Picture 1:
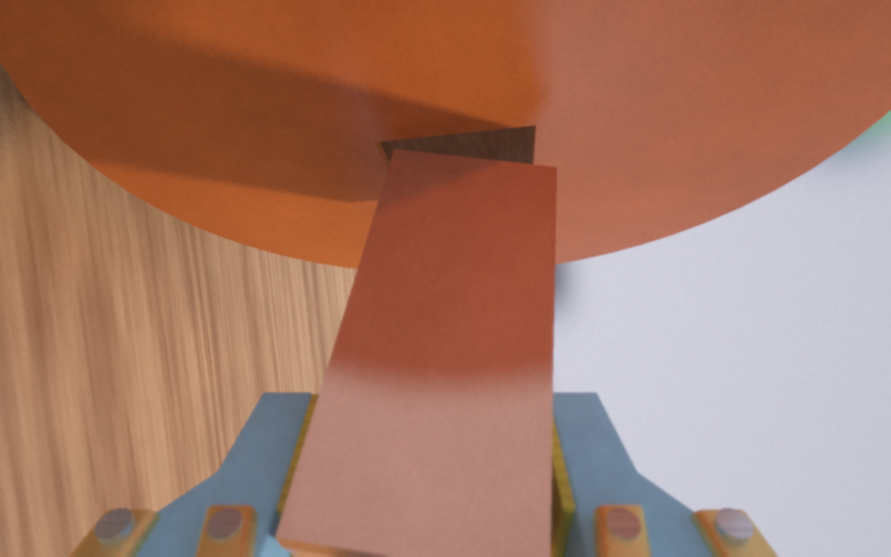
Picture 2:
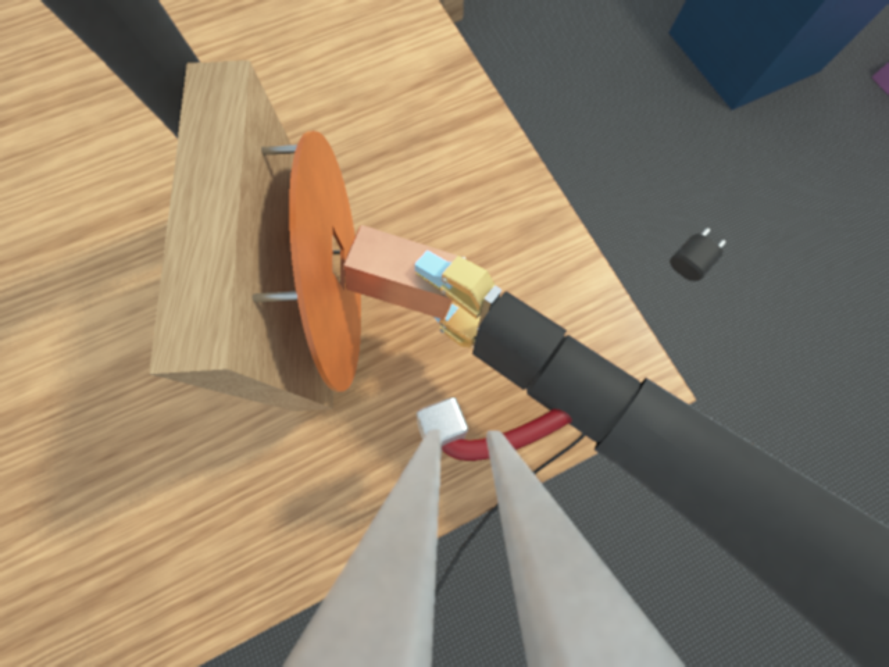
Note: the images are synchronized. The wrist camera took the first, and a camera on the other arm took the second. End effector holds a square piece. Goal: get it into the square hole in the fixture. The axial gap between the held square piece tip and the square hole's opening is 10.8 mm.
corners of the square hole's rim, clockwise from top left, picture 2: [332, 225], [344, 249], [344, 291], [332, 272]
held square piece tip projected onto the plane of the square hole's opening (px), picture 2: [338, 258]
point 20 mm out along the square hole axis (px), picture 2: [365, 258]
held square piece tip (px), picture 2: [352, 257]
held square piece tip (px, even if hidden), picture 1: [470, 211]
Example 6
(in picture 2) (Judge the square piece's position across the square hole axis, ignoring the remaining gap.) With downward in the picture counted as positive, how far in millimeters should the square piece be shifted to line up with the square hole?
+0.9 mm
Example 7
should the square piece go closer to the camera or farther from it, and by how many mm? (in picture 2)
farther from the camera, 1.4 mm
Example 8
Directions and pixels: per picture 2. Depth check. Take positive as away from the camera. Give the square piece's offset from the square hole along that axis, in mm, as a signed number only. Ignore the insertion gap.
-1.4
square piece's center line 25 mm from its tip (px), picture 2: [384, 267]
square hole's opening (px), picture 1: [461, 173]
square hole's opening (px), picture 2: [339, 260]
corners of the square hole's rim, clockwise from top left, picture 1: [374, 142], [536, 125], [531, 199], [406, 210]
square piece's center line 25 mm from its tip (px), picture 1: [457, 290]
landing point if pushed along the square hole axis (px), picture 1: [468, 173]
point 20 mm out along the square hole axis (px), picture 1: [465, 244]
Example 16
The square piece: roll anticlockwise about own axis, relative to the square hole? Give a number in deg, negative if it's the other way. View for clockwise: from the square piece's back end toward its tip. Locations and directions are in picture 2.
-7.8
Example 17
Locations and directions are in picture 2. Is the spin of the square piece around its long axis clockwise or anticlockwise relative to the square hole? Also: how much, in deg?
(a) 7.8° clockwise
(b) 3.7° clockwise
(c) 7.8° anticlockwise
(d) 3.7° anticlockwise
a
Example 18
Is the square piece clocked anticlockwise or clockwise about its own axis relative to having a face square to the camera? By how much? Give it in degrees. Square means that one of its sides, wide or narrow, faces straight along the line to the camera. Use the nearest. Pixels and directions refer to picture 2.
clockwise, 30.2°
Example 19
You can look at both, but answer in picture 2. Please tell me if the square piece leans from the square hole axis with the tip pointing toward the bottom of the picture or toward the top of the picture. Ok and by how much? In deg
up, 20.9°
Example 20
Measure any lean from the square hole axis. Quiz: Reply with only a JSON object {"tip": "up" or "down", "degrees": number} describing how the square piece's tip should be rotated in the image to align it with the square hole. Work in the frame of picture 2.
{"tip": "down", "degrees": 20.9}
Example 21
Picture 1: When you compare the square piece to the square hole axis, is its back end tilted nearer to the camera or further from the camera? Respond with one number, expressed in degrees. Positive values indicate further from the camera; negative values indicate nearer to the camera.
-19.1
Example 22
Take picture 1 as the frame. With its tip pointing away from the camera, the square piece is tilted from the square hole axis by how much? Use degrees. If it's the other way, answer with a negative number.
+19.1
